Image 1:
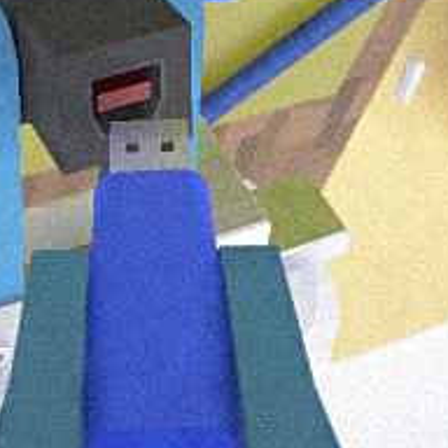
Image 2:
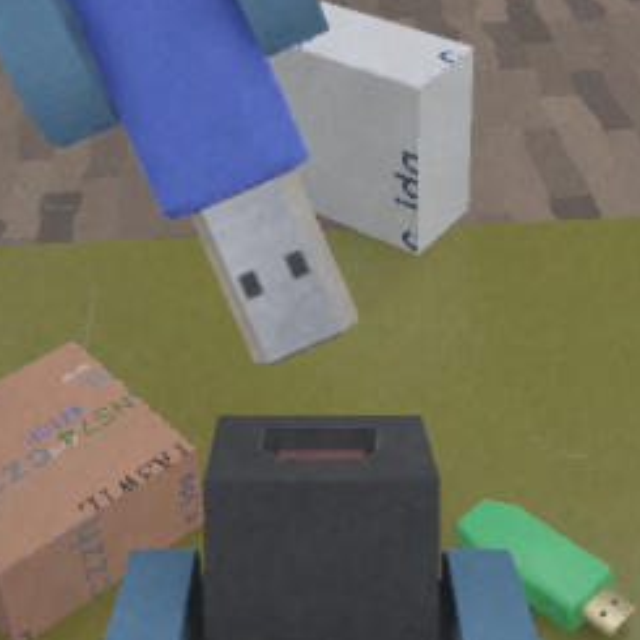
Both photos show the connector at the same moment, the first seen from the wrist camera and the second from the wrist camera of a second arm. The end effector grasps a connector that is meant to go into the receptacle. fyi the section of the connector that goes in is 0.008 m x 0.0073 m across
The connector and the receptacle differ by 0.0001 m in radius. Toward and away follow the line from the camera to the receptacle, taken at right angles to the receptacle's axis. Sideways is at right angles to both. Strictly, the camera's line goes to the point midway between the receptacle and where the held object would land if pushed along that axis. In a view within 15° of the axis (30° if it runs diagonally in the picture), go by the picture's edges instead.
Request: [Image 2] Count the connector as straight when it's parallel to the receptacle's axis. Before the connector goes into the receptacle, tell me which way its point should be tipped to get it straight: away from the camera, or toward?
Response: Away
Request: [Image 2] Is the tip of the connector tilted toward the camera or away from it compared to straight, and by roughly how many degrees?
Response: Toward the camera, 6°
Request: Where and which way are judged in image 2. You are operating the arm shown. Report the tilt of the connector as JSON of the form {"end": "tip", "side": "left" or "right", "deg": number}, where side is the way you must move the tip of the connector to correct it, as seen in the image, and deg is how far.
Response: {"end": "tip", "side": "left", "deg": 24}
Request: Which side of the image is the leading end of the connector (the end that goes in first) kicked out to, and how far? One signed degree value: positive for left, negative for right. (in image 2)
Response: -24°
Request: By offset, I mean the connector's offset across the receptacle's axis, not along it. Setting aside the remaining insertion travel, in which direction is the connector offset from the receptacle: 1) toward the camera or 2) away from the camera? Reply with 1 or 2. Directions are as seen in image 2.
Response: 1
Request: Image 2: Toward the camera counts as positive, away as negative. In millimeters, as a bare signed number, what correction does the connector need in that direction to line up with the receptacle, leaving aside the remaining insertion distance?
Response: -1.1
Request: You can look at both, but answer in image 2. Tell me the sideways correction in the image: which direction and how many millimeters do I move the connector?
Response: Right, 0.9 mm
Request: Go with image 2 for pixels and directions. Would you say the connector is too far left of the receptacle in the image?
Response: Yes
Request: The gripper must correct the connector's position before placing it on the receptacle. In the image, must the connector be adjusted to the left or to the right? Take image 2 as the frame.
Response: To the right
